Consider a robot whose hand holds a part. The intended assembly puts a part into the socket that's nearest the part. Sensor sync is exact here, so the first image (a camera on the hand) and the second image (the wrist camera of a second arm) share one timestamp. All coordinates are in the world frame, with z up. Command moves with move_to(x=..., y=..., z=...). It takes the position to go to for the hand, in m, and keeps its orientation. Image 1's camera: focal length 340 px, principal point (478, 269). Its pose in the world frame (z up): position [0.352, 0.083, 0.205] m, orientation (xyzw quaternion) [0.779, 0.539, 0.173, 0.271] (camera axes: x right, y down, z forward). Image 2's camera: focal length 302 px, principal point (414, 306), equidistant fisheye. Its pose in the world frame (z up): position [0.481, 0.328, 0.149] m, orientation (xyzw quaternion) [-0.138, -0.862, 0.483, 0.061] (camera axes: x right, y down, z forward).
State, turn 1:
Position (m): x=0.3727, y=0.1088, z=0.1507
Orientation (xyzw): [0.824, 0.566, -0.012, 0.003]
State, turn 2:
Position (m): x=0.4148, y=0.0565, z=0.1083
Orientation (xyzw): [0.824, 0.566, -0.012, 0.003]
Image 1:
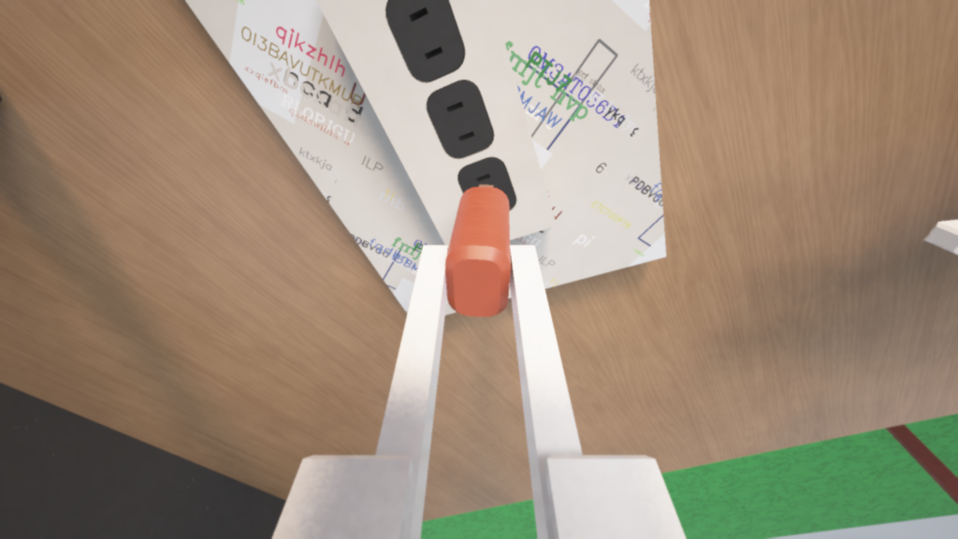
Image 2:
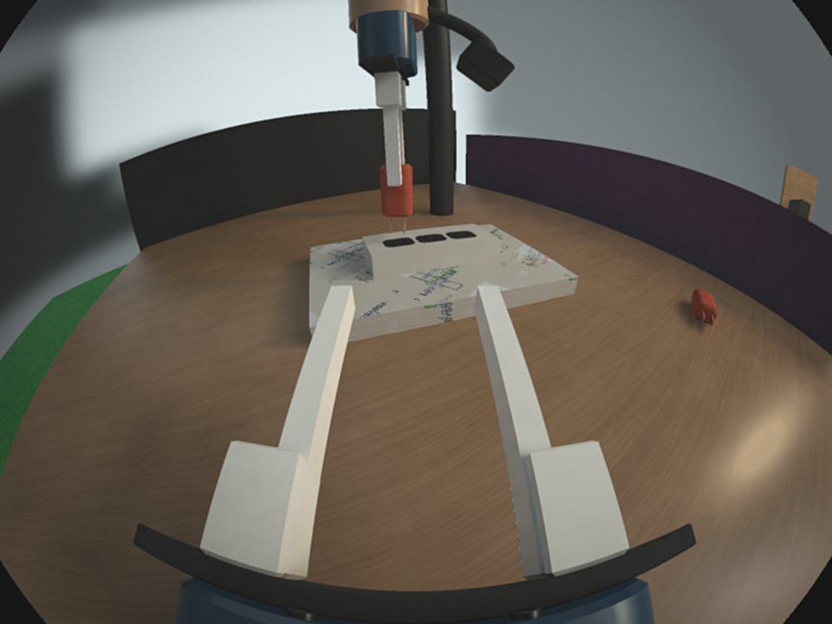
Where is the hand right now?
x=0.4148, y=0.0565, z=0.1083

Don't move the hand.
move_to(x=0.4148, y=0.0565, z=0.1083)

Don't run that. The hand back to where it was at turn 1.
move_to(x=0.3727, y=0.1088, z=0.1507)

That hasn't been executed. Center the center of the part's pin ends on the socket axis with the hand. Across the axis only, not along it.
move_to(x=0.4147, y=0.0572, z=0.1083)
